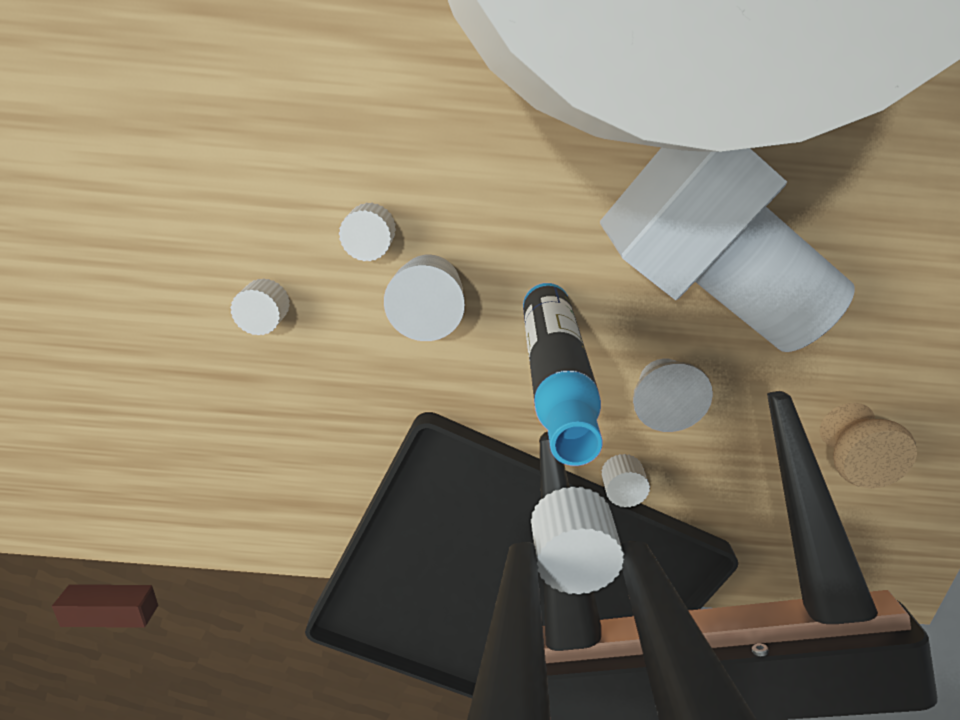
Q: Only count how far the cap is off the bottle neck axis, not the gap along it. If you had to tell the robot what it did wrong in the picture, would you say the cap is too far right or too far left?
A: I'd say it's too far left.
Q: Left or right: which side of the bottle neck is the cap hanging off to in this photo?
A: left
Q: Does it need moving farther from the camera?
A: No.
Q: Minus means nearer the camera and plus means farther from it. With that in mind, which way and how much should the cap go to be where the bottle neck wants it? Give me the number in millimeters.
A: -8 mm
